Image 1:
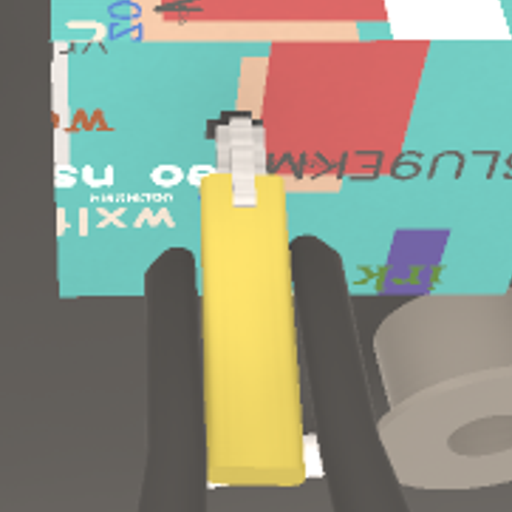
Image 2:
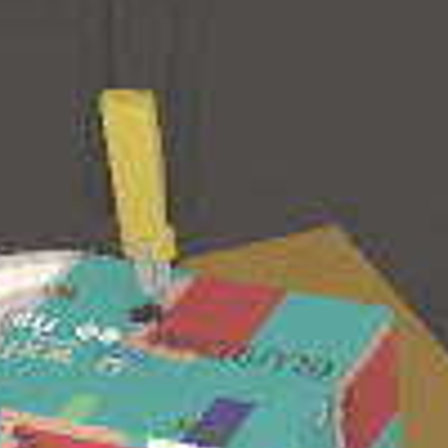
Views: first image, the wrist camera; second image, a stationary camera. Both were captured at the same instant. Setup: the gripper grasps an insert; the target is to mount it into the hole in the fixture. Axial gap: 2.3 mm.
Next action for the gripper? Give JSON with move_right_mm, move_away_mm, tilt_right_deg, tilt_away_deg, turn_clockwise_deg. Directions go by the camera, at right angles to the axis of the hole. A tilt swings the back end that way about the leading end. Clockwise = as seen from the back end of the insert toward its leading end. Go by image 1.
{"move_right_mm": -0.4, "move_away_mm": 2.5, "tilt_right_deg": 3, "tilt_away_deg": -3, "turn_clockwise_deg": 2}
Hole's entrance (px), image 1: (234, 129)
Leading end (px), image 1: (239, 131)
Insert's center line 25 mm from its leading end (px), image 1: (253, 440)
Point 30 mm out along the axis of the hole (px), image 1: (272, 489)
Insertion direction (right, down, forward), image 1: [-0.01, -0.69, 0.72]
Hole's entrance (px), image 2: (147, 313)
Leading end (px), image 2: (155, 287)
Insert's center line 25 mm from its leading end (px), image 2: (129, 113)
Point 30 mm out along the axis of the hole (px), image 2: (131, 99)
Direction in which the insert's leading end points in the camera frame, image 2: [0.14, 0.84, 0.52]
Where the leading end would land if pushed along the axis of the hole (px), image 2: (157, 303)
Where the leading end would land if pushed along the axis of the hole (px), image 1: (236, 109)
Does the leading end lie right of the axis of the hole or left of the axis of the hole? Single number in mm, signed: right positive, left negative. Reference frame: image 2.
1.2
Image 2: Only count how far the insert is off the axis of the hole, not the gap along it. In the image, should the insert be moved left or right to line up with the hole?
Left
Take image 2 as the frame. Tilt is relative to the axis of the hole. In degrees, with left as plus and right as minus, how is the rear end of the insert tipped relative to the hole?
+4°
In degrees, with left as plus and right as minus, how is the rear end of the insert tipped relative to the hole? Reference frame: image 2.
+4°
